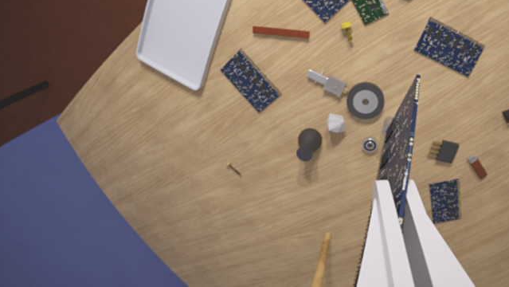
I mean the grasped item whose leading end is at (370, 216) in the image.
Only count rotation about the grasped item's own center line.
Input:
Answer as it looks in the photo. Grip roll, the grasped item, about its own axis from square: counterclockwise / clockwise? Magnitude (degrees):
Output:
13 degrees clockwise
